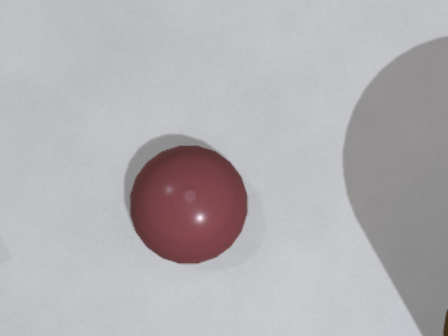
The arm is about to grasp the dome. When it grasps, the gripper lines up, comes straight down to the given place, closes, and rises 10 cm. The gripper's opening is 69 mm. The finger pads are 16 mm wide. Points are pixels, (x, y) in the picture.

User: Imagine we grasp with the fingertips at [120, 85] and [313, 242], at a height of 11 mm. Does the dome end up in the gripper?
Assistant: No.
